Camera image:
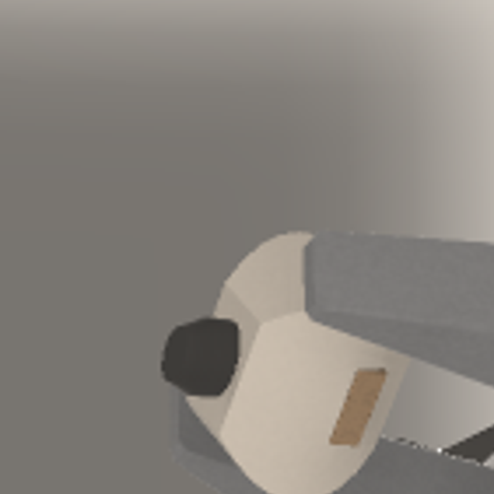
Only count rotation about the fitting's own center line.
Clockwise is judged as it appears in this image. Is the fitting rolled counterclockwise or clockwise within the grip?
counterclockwise
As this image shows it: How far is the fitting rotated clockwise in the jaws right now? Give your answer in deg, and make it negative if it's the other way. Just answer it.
-29
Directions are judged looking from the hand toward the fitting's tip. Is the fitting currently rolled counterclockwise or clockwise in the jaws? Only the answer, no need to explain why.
clockwise
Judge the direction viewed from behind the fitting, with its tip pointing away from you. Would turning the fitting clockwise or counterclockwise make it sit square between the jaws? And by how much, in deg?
counterclockwise, 29°
